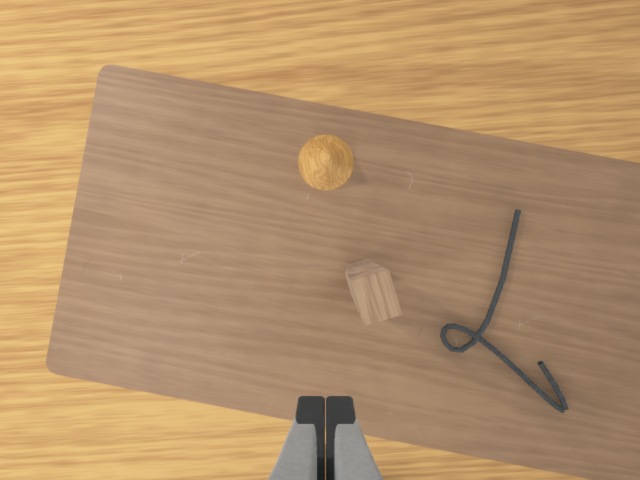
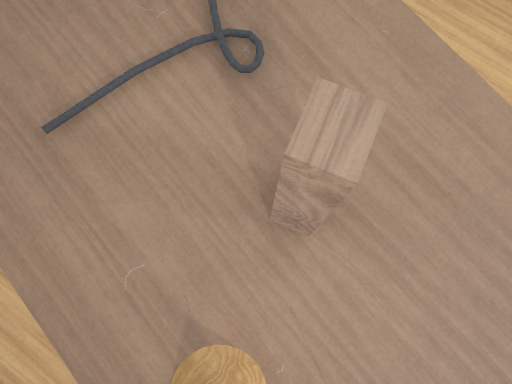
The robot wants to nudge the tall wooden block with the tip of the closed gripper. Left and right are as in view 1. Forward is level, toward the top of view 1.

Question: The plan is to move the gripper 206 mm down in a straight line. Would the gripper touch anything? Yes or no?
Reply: No
